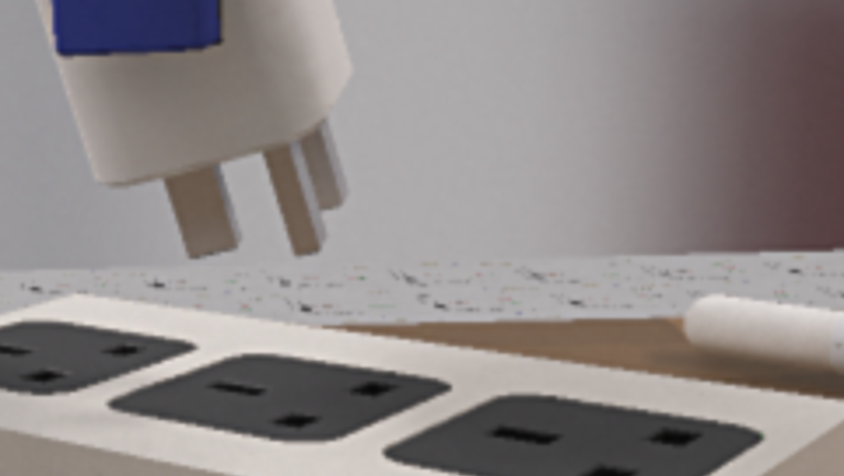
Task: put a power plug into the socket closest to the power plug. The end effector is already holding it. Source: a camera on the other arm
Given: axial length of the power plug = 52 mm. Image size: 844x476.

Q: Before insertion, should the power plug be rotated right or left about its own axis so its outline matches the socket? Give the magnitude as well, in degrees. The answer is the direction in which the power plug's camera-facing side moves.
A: Left, 20°
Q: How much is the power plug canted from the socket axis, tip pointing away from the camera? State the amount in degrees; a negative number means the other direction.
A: 6
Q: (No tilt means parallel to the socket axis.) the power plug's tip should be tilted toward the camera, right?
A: yes
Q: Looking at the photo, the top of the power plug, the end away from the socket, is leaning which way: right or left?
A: left
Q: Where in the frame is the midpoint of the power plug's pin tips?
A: x=263, y=240
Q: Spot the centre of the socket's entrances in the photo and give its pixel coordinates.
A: x=280, y=394
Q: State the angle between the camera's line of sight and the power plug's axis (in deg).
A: 75°
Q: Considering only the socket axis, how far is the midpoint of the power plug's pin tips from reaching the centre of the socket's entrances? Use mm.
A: 24 mm
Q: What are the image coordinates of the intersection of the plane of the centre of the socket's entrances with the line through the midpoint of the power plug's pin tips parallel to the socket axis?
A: x=261, y=391
